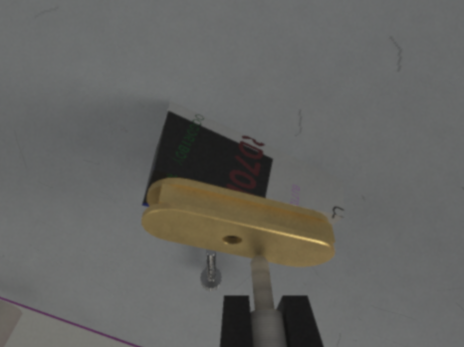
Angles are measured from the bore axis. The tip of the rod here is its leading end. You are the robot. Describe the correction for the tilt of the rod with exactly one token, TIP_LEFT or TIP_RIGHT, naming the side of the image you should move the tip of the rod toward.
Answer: TIP_RIGHT

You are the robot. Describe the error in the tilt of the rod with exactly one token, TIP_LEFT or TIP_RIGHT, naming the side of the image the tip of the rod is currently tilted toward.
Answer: TIP_LEFT

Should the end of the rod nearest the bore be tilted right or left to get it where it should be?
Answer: right

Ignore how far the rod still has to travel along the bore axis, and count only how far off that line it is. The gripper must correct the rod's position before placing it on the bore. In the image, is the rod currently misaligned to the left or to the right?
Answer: To the right

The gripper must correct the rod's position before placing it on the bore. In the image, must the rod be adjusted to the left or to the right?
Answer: To the left

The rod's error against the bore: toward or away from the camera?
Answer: Away
